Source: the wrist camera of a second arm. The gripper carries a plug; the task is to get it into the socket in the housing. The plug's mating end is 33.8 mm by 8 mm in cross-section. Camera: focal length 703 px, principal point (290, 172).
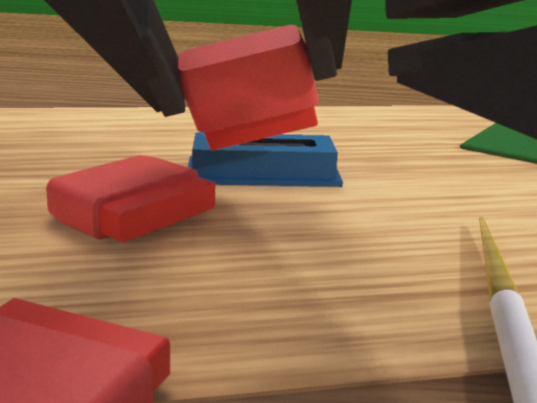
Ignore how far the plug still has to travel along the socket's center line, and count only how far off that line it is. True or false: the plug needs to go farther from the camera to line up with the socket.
True
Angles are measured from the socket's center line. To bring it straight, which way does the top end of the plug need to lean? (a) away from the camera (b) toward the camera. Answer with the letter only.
a
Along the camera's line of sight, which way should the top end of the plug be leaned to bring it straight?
Away from the camera
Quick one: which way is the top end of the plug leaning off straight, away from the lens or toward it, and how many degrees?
Toward the lens, 23°
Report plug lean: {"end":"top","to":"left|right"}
{"end":"top","to":"left"}
